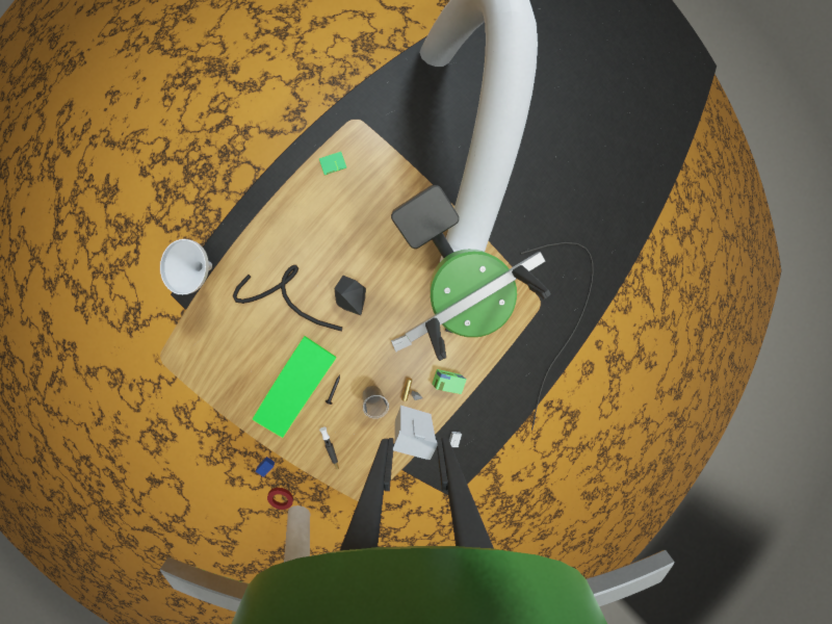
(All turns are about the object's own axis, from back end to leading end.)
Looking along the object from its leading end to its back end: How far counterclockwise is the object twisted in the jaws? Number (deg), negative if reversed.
21
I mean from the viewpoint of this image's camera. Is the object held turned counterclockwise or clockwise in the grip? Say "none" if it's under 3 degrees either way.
Clockwise
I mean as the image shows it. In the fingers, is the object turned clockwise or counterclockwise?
Clockwise
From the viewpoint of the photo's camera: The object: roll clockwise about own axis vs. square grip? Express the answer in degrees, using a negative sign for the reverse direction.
21
